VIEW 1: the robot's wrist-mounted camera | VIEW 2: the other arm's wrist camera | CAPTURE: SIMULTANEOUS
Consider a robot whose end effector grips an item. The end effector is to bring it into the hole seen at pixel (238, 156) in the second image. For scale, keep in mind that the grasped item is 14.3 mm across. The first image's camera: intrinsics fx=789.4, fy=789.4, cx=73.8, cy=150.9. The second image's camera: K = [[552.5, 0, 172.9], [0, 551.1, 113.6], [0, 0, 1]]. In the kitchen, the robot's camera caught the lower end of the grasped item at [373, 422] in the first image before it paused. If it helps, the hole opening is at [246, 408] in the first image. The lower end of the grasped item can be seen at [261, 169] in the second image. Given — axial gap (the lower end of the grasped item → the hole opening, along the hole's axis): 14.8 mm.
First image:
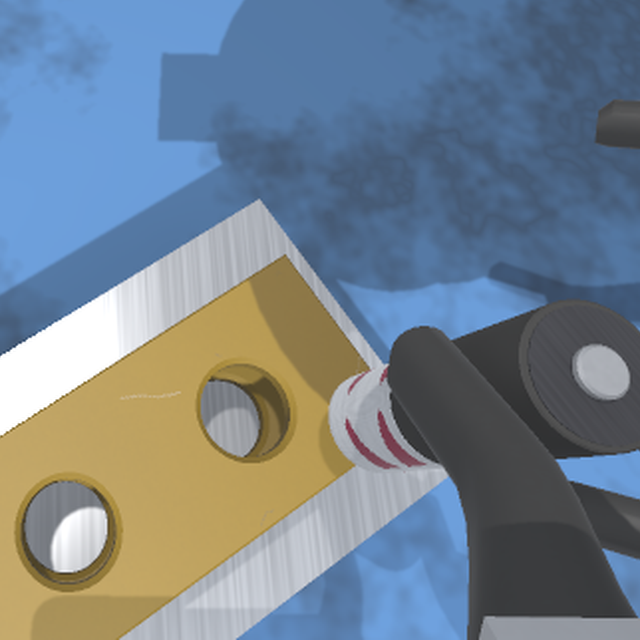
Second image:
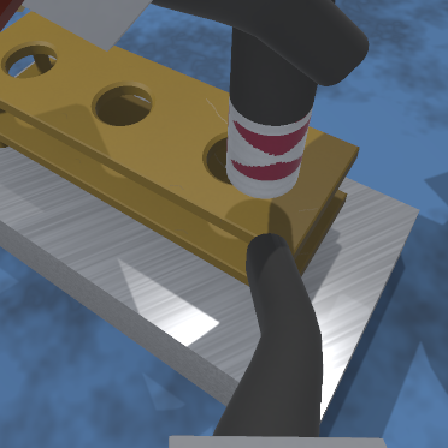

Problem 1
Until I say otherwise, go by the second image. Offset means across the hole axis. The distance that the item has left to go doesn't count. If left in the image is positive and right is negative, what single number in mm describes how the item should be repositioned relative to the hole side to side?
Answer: +5.2 mm

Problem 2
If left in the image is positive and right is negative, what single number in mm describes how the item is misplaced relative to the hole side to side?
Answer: -5.2 mm

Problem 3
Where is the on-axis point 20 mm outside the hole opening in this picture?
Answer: [240, 96]

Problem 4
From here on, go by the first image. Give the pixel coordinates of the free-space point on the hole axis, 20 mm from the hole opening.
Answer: [277, 394]

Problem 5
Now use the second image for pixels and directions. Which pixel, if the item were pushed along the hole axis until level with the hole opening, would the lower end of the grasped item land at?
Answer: [258, 211]

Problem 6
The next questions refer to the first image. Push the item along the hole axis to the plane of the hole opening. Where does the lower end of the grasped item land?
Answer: [341, 430]

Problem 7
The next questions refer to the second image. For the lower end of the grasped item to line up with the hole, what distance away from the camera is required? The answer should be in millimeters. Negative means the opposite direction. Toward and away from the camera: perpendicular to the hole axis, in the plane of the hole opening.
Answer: 15.3

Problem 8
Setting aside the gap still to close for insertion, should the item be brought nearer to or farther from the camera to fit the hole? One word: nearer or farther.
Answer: farther

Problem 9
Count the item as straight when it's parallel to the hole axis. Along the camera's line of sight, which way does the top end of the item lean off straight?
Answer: Toward the camera

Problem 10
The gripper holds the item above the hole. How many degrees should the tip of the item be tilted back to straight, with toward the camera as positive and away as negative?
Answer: +2.2°

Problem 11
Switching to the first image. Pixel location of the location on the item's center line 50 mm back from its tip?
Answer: [596, 373]

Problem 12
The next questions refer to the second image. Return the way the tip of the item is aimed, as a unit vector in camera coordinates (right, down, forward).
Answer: [0.04, 0.67, 0.74]

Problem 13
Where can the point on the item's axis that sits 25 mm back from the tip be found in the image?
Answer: [273, 80]

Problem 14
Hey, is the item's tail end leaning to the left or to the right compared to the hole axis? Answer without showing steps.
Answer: right

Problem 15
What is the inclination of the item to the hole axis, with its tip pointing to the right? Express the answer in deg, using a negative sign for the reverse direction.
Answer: -1.5
